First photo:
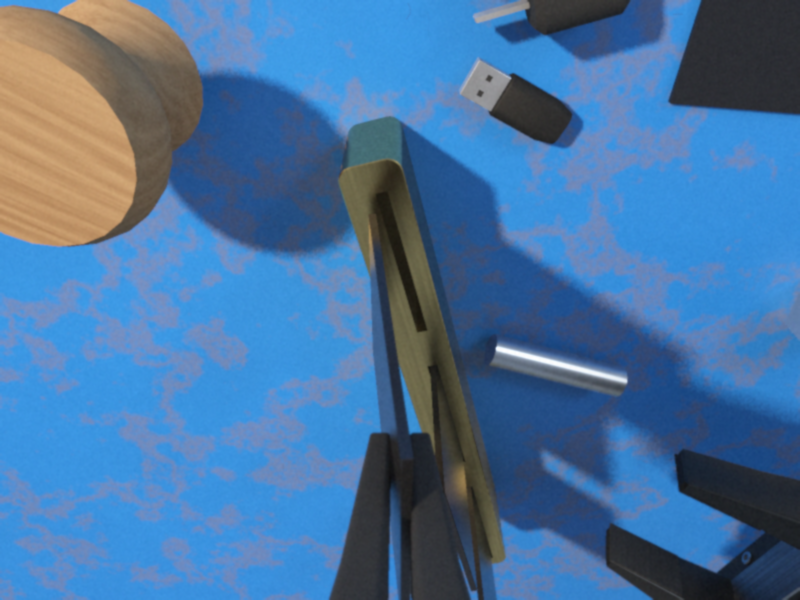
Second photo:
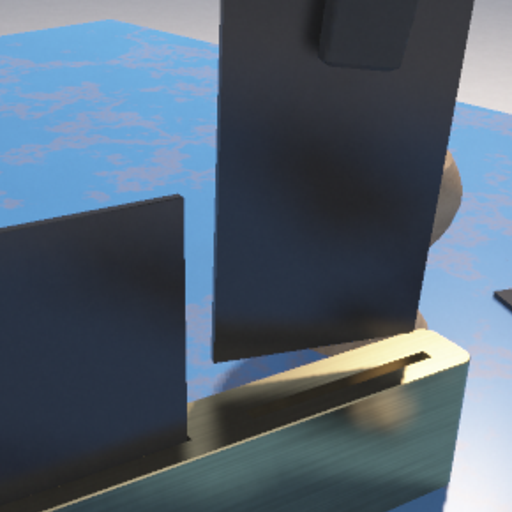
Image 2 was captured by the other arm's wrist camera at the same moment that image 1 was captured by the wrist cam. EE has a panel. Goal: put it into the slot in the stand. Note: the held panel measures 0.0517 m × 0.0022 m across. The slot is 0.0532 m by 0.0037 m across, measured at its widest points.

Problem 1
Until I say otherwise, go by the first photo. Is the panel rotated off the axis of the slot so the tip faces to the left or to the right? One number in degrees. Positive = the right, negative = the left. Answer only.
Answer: -5.9
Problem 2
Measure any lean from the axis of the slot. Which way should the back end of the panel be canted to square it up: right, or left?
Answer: It should be canted left.
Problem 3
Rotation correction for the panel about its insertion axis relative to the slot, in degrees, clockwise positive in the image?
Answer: -14.3
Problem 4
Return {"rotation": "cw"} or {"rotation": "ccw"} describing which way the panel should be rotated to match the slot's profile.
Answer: {"rotation": "ccw"}
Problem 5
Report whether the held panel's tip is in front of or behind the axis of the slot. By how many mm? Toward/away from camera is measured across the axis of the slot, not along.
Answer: 4.4 mm behind
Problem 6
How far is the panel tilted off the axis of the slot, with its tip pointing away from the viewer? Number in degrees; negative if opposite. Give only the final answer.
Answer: -0.3
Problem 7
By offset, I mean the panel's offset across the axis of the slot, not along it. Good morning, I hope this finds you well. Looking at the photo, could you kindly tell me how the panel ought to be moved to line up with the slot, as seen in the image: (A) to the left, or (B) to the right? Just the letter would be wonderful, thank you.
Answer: B
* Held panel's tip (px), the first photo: (374, 287)
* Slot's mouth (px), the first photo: (403, 267)
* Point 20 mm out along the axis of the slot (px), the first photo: (403, 303)
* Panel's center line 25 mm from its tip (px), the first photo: (380, 336)
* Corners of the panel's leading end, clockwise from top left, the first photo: (368, 213), (375, 213), (379, 350), (372, 351)
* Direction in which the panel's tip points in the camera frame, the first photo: [-0.10, -0.57, 0.82]
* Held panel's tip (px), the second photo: (315, 345)
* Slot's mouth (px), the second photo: (344, 382)
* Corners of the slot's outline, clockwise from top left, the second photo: (245, 410), (423, 350), (433, 357), (254, 418)
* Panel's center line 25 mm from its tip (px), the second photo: (325, 255)
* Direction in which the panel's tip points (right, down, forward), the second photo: [-0.05, 0.81, 0.59]
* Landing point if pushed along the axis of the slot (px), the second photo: (313, 365)
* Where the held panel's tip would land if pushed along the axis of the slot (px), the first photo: (374, 278)
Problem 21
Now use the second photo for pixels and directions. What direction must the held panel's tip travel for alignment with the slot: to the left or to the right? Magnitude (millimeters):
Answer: 7.5 mm right
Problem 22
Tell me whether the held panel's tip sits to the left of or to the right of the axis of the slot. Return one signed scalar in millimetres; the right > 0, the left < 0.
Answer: -7.5
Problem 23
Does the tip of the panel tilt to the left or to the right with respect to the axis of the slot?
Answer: Left
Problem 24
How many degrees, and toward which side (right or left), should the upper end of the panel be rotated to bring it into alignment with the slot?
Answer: 2.0° to the left
